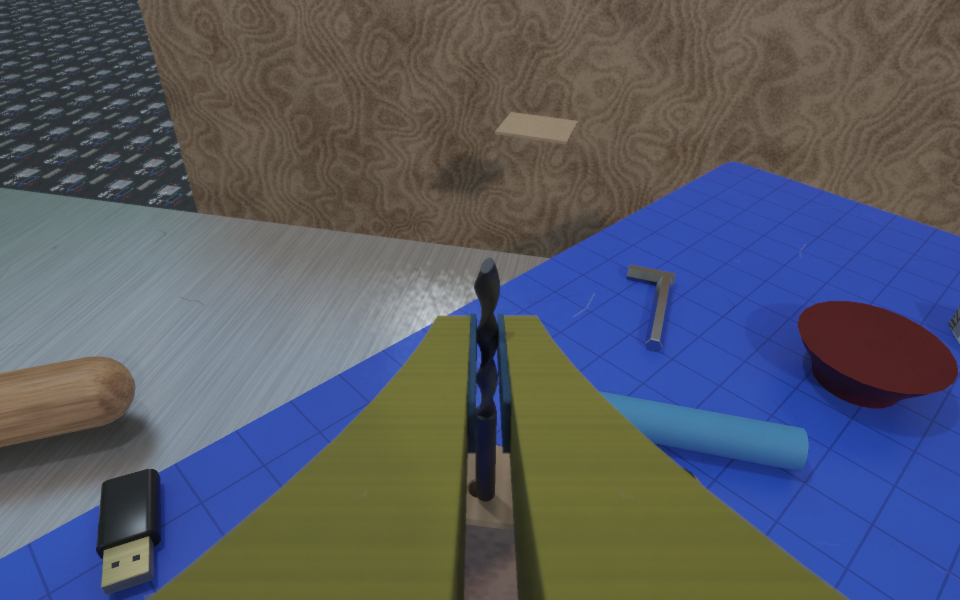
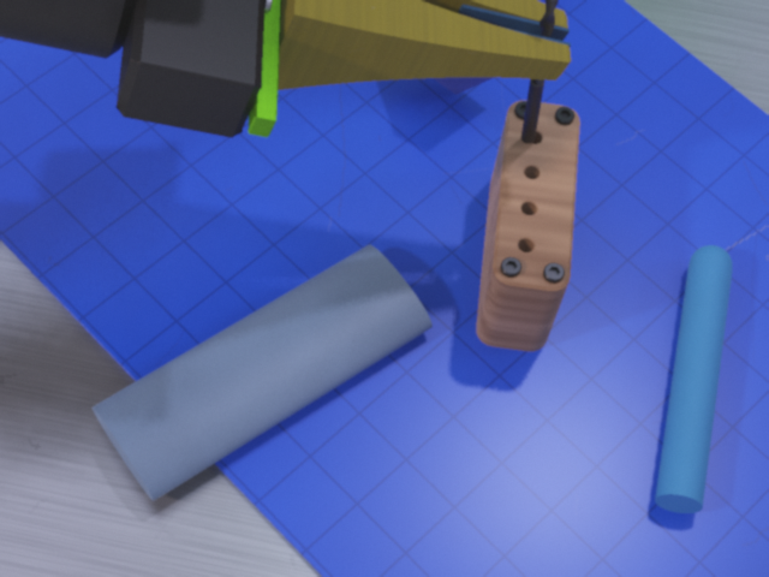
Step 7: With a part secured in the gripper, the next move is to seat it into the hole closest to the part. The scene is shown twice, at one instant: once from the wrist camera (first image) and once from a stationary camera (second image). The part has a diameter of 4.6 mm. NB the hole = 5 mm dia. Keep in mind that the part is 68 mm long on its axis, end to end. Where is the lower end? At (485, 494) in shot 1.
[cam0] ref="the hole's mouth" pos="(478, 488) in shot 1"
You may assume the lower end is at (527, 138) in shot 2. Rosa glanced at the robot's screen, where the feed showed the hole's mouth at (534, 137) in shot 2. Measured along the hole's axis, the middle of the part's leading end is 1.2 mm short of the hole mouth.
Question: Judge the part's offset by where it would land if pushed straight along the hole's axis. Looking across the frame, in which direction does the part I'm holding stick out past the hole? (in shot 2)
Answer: To the left.

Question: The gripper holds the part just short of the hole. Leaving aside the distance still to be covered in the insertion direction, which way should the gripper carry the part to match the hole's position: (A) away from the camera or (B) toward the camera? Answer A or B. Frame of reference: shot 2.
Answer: A

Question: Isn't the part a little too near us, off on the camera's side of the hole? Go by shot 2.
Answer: Yes

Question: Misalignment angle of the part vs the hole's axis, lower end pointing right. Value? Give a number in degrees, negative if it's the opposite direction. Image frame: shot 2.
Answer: 3

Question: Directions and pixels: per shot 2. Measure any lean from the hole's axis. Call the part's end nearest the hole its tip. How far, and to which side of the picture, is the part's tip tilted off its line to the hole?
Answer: 3° to the right
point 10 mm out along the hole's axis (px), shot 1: (479, 461)
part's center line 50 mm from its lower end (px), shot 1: (486, 343)
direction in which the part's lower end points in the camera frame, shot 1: [0.00, 0.77, 0.64]
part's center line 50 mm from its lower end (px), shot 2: (544, 39)
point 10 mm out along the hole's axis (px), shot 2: (539, 119)
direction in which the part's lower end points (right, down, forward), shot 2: [-0.01, 0.50, 0.87]
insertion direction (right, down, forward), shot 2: [-0.07, 0.47, 0.88]
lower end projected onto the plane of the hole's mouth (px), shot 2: (527, 141)
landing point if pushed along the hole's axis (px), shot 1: (485, 497)

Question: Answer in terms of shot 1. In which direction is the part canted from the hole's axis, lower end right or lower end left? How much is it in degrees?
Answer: right, 1°

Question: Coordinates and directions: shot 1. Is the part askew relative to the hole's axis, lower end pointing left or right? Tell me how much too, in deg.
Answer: right, 1°
